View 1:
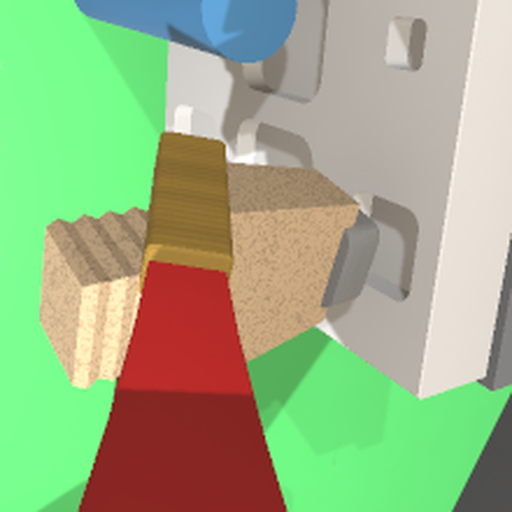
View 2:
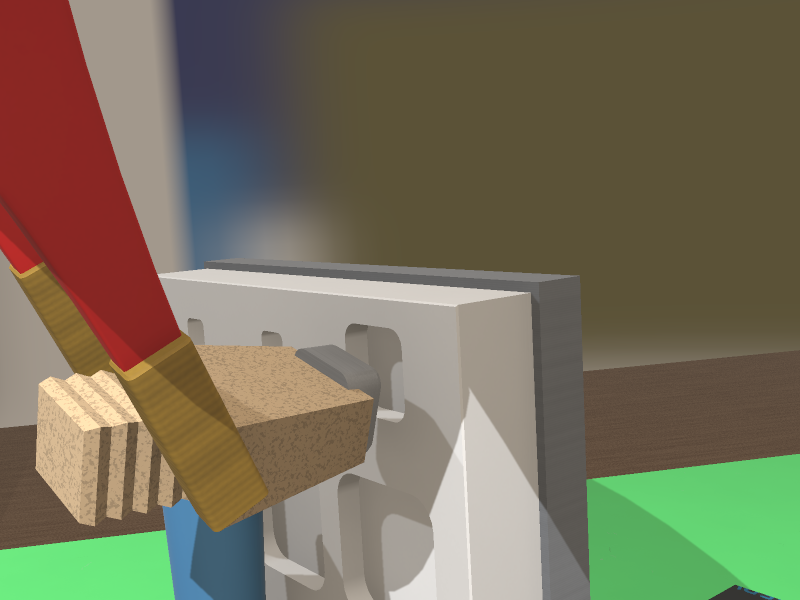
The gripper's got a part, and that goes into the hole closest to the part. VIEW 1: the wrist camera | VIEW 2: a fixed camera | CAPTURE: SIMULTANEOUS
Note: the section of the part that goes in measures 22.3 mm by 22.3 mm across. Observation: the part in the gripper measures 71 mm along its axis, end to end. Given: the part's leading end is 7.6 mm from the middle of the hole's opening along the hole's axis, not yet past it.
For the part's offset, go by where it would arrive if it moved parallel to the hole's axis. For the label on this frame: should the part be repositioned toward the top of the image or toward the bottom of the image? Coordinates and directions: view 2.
Top

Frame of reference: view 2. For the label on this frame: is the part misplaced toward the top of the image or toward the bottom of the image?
Bottom

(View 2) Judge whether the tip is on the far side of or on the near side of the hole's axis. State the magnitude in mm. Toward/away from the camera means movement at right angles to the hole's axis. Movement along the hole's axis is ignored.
Far side, 1.4 mm

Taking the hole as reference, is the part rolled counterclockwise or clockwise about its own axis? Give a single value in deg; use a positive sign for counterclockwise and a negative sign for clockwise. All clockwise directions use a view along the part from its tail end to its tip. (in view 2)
-15

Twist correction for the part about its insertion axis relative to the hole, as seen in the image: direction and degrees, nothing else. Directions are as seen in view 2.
counterclockwise 15°

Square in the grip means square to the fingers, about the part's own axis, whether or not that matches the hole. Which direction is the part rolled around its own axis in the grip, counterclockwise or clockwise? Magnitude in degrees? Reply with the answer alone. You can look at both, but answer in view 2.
0 deg

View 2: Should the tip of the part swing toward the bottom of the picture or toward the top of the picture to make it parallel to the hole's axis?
Up

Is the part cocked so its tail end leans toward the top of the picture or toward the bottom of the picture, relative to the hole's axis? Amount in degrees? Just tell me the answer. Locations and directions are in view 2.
Up, 2 deg

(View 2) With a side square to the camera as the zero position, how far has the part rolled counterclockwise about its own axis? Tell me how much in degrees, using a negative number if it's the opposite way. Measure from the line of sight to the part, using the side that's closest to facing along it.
-29

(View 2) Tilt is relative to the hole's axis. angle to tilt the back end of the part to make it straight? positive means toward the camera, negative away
-2°

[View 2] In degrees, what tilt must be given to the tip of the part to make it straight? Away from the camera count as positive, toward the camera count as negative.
-2°
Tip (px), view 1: x=342, y=241
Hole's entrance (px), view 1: x=379, y=244
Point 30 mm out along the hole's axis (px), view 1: x=279, y=262
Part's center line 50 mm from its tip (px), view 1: x=160, y=282
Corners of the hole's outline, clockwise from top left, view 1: x=353, y=186, x=421, y=213, x=407, y=307, x=343, y=271
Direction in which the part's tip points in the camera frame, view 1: [0.83, -0.11, 0.54]
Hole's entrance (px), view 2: x=373, y=371
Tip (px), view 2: x=350, y=397
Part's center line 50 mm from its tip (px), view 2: x=160, y=432
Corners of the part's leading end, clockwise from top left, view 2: x=330, y=342, x=383, y=373, x=370, y=455, x=320, y=419
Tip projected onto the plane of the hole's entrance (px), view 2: x=374, y=391
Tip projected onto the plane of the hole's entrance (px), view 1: x=365, y=237

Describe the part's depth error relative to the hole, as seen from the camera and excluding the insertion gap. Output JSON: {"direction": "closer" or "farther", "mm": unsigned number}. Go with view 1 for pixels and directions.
{"direction": "farther", "mm": 4.5}

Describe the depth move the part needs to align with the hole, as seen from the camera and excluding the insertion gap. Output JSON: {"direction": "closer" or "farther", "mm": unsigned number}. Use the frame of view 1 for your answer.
{"direction": "closer", "mm": 4.5}
